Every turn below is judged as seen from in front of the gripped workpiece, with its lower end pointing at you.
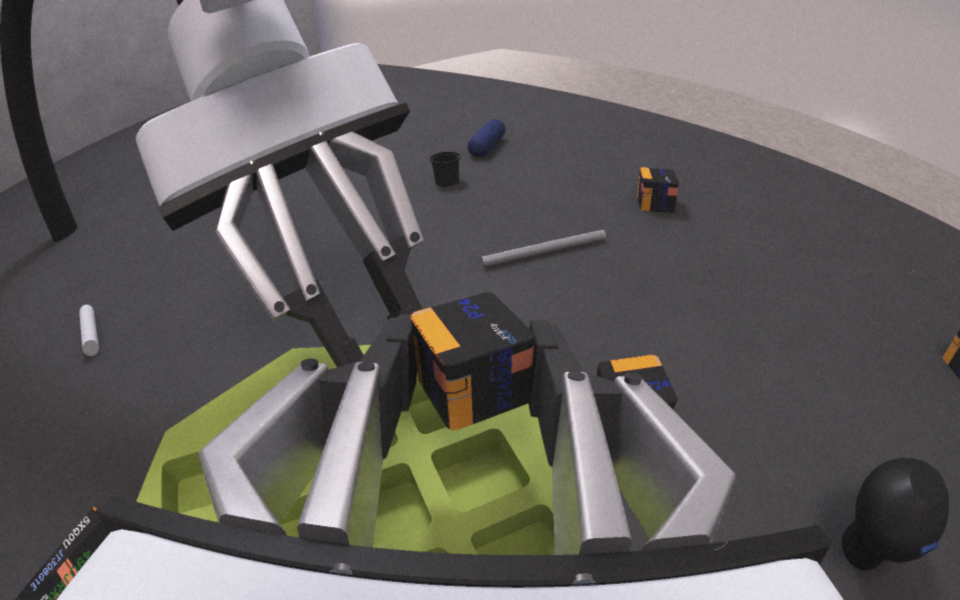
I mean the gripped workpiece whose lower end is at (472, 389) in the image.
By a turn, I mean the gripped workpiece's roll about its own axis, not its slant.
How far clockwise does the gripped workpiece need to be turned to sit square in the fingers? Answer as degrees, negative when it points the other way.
-27
